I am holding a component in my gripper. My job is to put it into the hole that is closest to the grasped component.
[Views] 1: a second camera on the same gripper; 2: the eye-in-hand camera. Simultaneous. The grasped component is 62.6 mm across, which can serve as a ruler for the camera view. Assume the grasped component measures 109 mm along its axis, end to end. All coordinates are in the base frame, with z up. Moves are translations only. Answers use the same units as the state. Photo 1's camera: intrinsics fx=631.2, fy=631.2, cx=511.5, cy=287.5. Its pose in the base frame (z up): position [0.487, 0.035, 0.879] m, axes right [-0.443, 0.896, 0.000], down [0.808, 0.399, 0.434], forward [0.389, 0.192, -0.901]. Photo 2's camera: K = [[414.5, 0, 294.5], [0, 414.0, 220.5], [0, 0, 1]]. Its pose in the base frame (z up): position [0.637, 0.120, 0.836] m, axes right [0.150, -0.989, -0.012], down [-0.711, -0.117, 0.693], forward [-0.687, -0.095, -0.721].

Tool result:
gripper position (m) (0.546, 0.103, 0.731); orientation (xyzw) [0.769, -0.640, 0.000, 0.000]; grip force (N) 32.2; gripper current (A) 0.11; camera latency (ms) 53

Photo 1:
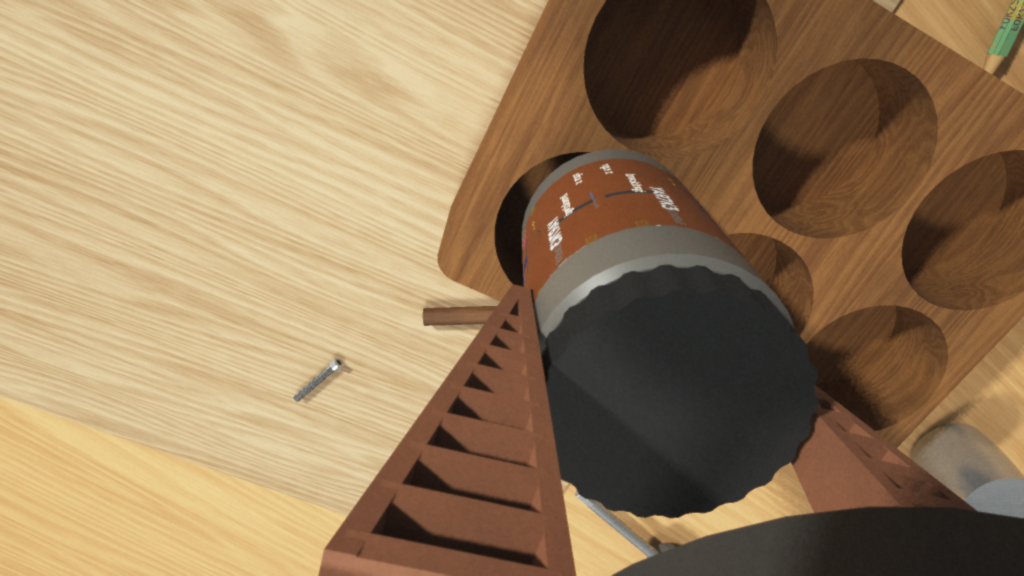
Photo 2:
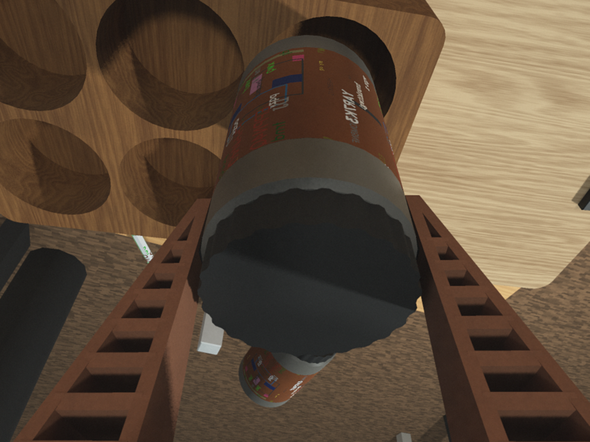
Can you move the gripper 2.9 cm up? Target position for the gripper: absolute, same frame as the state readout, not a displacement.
(0.546, 0.103, 0.760)
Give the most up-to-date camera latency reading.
53 ms
